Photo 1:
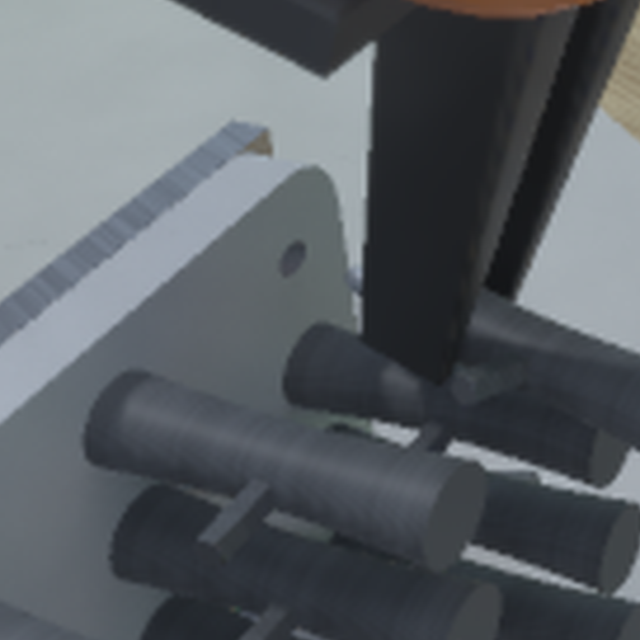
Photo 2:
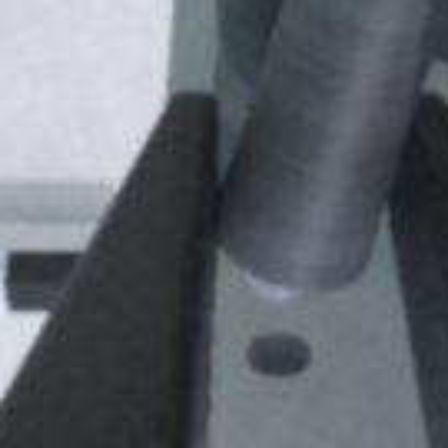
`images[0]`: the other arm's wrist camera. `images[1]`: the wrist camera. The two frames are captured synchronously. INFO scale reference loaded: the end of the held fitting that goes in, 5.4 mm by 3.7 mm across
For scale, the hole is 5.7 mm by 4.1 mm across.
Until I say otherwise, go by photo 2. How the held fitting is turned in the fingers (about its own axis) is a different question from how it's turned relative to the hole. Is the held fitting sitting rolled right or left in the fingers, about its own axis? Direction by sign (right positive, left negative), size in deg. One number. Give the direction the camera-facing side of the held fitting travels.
-17
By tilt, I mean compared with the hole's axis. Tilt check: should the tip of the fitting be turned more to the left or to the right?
right
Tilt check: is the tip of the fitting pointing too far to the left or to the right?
left
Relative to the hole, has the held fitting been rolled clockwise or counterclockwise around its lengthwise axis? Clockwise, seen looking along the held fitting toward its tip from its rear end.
Clockwise
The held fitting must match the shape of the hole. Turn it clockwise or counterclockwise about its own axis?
Counterclockwise
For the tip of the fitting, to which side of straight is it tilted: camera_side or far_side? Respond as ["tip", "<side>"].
["tip", "camera_side"]
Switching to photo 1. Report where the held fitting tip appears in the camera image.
[353, 274]
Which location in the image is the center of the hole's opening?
[293, 258]
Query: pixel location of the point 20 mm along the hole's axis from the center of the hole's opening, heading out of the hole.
[428, 288]
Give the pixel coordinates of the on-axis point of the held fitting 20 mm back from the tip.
[475, 328]
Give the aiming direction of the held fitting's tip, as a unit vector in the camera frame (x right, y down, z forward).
[-0.76, -0.24, 0.61]
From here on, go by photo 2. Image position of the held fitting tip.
[271, 289]
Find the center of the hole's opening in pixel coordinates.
[279, 354]
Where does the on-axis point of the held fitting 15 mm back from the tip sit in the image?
[312, 166]
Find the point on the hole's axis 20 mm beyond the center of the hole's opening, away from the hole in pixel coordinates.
[283, 211]
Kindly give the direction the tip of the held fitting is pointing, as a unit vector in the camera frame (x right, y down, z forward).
[-0.19, 0.72, 0.66]
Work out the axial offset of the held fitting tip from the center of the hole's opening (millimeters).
9 mm
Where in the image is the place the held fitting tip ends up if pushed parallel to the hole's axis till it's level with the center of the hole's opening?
[270, 344]
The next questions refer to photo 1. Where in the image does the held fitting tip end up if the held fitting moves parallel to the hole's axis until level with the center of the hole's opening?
[297, 261]
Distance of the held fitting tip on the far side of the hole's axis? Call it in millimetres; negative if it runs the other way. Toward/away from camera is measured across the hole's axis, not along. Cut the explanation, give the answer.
1
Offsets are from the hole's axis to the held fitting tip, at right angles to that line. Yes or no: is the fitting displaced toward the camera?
No
